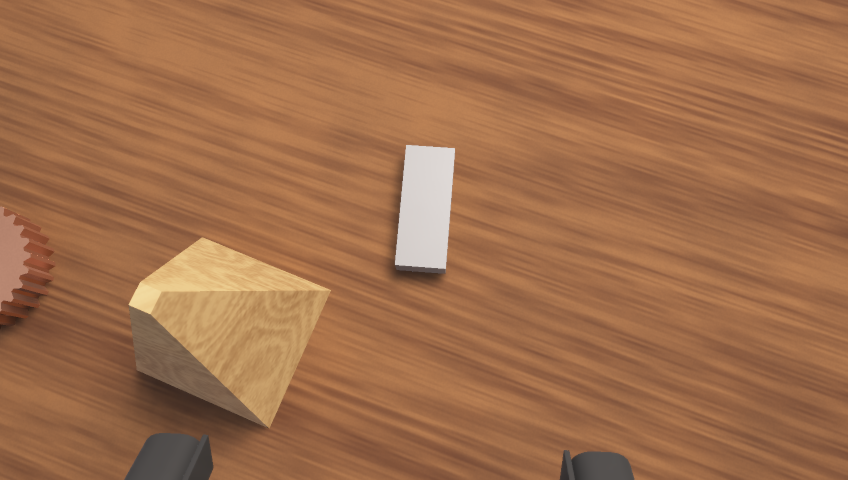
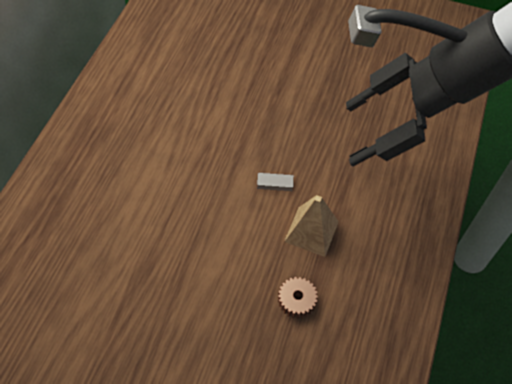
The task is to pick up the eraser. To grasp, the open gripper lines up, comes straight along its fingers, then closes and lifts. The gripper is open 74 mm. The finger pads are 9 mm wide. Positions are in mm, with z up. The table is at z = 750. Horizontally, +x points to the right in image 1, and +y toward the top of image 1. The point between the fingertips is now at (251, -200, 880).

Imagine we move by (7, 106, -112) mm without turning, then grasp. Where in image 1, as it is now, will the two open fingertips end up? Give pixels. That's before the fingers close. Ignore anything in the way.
(337, 157) and (522, 162)

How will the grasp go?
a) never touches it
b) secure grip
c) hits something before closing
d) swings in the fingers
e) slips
a

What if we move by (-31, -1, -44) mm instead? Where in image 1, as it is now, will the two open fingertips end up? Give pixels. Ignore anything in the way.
(150, 442) and (420, 454)

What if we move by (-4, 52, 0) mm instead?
(207, 216) and (531, 226)

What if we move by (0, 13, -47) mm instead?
(267, 391) and (531, 402)

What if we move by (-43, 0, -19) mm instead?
(60, 445) and (365, 458)
